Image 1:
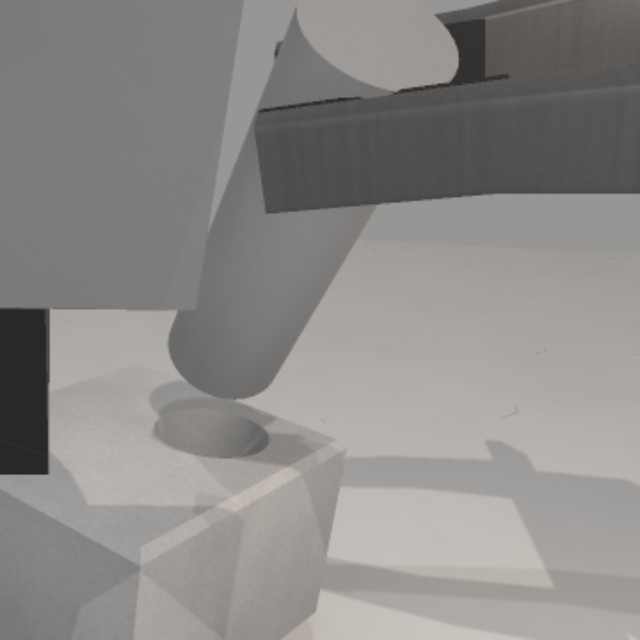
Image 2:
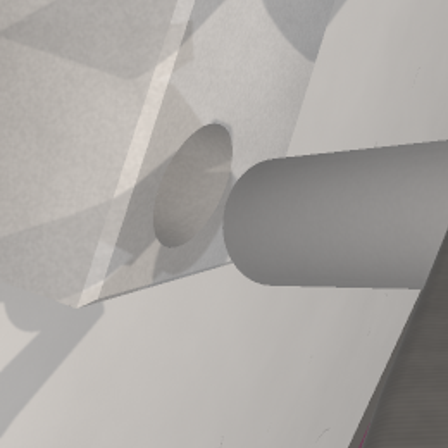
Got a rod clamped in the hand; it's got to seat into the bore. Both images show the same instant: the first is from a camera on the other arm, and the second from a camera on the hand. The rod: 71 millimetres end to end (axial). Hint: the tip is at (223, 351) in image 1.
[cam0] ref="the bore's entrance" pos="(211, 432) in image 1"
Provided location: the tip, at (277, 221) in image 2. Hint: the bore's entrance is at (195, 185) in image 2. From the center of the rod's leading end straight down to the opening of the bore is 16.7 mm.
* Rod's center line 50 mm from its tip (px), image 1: (319, 155)
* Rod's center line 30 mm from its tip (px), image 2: (398, 215)
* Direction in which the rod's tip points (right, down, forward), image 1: [-0.22, 0.51, 0.83]
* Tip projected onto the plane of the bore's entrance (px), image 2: (194, 193)
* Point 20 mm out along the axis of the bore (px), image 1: (223, 337)
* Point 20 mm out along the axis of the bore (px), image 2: (296, 217)
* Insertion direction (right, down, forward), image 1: [-0.09, 0.91, 0.41]
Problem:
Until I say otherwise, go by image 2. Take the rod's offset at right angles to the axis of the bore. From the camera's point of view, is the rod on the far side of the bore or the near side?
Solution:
The far side
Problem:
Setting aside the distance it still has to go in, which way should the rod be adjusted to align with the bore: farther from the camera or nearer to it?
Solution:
Nearer
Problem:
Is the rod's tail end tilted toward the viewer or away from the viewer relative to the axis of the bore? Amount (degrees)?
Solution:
Toward, 33°
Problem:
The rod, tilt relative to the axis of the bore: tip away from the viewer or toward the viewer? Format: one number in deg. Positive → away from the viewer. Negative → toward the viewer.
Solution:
33
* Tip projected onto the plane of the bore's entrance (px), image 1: (214, 429)
